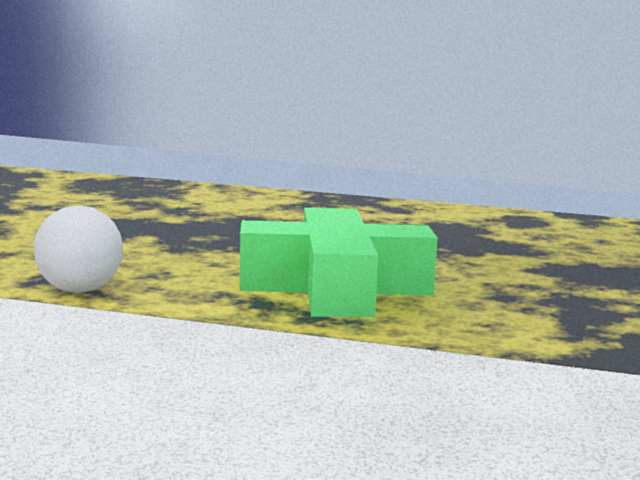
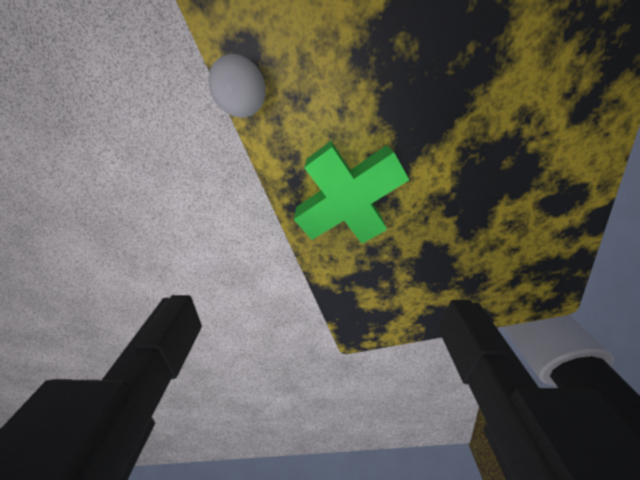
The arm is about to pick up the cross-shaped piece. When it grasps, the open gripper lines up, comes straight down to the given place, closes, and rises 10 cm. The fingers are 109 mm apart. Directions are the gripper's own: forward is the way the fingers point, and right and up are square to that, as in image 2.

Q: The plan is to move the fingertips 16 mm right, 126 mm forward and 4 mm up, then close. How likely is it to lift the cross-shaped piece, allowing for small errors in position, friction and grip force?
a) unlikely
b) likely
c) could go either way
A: b

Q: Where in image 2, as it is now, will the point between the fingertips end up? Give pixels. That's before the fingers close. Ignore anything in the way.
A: [340, 196]

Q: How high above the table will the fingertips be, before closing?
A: 15 mm

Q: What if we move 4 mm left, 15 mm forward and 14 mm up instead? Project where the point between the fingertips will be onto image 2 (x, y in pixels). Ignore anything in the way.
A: [311, 267]
